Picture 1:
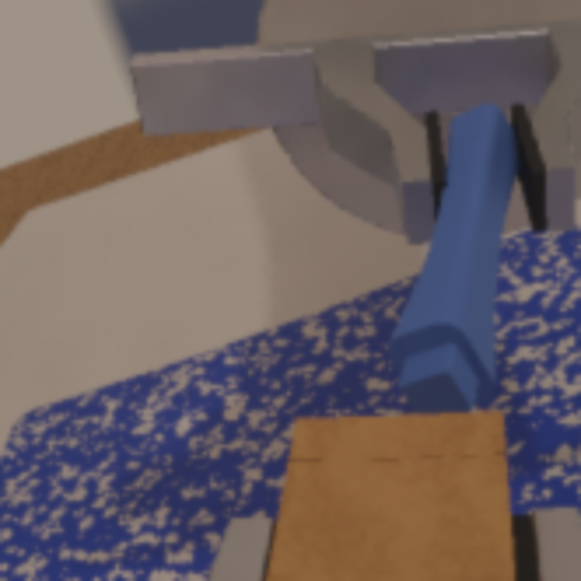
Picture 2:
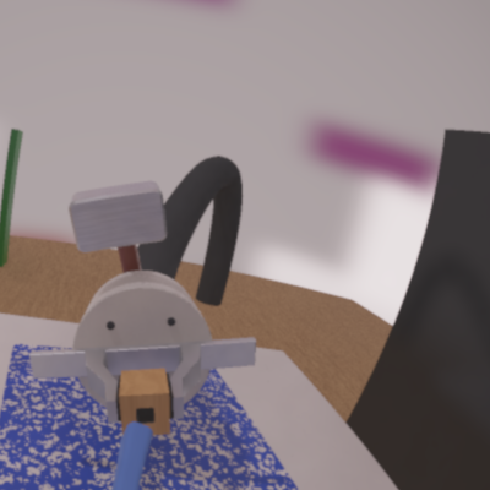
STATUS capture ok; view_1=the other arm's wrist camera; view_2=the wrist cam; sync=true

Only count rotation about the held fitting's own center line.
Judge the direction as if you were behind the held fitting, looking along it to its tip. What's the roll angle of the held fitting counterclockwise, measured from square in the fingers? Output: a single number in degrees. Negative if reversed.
-23.3
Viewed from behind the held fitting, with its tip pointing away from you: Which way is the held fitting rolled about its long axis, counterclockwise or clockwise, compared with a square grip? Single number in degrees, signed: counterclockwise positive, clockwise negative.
-23.3
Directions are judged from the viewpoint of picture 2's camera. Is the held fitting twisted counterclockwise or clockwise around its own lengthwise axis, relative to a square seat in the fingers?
Clockwise
